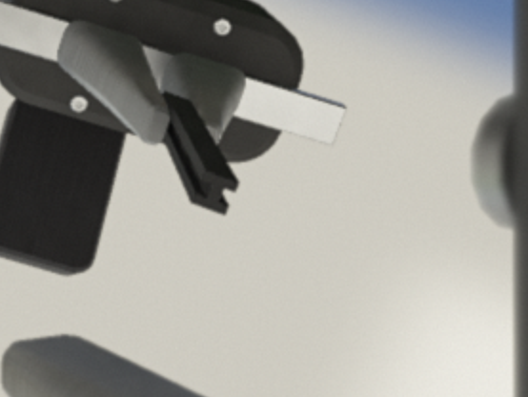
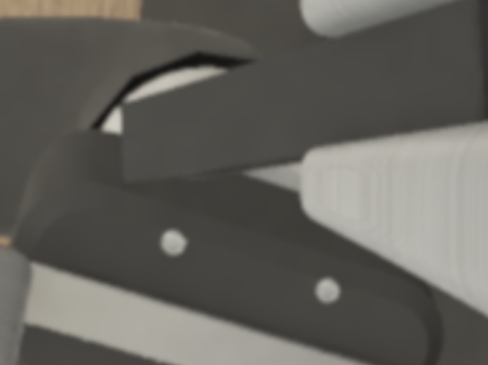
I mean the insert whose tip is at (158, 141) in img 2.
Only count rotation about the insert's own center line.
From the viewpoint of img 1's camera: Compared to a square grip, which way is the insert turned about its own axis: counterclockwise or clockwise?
clockwise

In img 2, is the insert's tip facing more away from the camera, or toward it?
away

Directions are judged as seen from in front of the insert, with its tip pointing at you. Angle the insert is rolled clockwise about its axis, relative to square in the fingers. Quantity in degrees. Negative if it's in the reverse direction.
4

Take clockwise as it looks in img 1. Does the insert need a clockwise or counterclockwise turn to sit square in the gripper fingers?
counterclockwise
